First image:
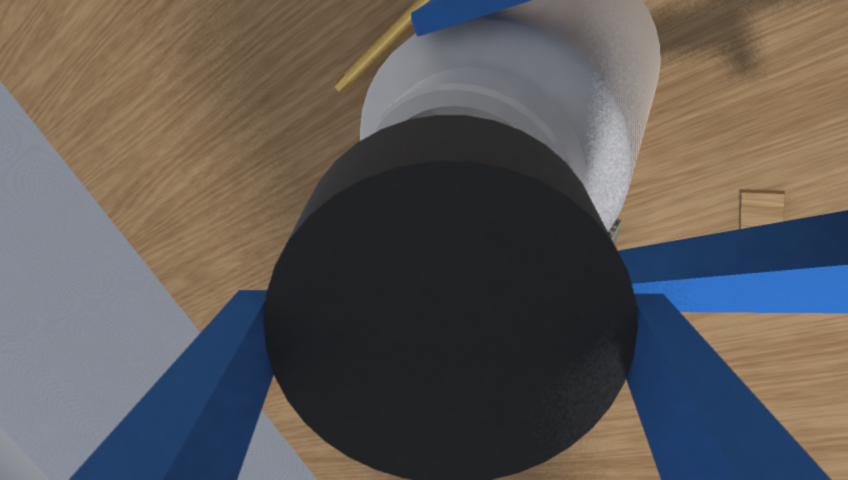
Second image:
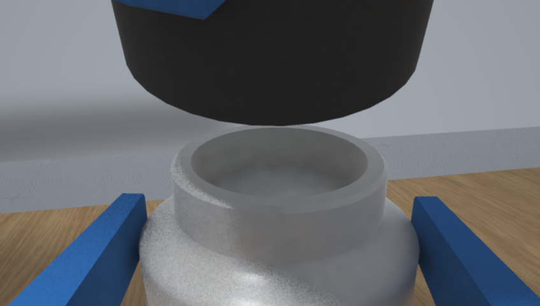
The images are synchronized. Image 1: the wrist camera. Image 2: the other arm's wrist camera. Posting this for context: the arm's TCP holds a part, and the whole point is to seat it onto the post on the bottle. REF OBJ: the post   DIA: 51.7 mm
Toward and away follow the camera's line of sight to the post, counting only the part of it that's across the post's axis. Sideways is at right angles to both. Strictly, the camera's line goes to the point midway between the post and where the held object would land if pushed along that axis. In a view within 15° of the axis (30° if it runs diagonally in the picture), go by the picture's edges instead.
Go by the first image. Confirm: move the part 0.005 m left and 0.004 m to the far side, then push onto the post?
No. Tilt the part's back end 13 degrees left and 16 degrees to the far side, pivoting on its leading end. Then make that move, and slide it straight on.
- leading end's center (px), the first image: (448, 264)
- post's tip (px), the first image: (462, 194)
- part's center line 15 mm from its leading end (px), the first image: (448, 302)
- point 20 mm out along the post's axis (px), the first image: (433, 237)
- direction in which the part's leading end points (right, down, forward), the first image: [0.03, -0.40, 0.91]
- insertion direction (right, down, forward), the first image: [0.35, -0.49, 0.80]
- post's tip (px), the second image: (279, 156)
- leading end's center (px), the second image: (271, 36)
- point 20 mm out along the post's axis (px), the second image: (279, 74)
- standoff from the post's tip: 0.029 m
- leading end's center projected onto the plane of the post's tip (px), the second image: (271, 166)
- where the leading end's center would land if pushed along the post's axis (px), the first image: (490, 196)
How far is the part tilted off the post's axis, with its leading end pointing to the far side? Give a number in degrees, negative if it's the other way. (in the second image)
20
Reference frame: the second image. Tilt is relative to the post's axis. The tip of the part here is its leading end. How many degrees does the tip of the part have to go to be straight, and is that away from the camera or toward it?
20°, toward the camera
